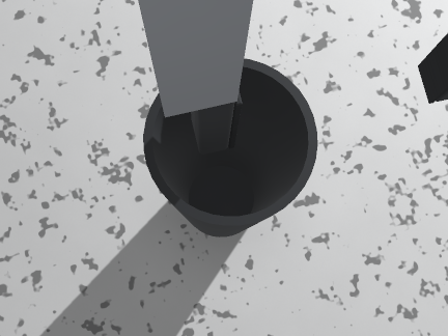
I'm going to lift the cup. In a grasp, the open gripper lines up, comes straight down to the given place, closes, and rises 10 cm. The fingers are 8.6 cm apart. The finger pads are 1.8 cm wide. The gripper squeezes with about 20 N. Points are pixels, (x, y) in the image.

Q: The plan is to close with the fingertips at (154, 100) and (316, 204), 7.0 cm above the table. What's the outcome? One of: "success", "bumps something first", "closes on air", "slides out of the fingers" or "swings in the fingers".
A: success
